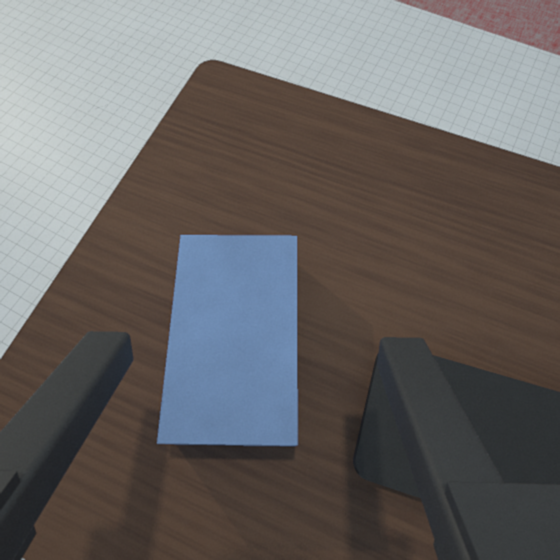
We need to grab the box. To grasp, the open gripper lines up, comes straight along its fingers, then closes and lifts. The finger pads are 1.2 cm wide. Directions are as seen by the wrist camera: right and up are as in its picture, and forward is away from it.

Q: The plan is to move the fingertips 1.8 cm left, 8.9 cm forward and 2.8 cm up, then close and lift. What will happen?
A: It's held firmly, and lifts cleanly.
